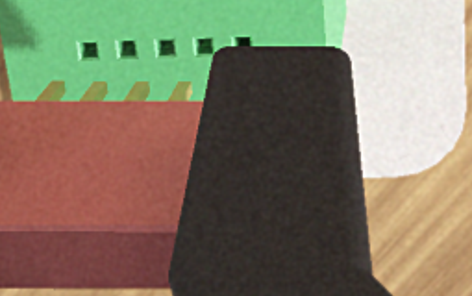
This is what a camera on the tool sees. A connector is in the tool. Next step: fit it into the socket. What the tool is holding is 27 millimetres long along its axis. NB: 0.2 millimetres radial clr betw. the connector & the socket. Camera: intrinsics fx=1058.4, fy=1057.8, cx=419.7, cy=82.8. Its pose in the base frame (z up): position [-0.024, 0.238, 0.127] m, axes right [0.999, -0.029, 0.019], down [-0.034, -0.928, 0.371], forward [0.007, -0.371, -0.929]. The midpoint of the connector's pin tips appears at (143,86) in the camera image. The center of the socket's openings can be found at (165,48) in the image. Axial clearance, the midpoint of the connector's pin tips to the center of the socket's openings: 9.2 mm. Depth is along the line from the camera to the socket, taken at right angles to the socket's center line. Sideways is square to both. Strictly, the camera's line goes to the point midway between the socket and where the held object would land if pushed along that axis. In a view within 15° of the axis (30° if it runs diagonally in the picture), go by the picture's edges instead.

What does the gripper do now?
It's lined up and straight, so slide it straight in.
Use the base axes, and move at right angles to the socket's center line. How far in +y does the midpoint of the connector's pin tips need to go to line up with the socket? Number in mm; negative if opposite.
0.1
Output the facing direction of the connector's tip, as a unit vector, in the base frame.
[0.02, 0.01, -1.00]
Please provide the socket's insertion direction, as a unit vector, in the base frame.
[0.00, 0.00, -1.00]
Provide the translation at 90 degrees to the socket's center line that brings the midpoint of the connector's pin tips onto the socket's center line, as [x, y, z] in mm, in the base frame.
[-0.1, 0.1, 0.0]
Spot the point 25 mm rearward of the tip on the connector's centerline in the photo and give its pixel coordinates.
(42,245)
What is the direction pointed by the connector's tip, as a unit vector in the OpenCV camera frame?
[0.00, -0.39, 0.92]
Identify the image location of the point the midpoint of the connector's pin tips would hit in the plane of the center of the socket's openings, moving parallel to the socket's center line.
(165,48)
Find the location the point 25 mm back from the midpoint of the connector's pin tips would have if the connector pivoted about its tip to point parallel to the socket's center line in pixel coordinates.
(51,240)
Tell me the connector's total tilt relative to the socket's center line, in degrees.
2°
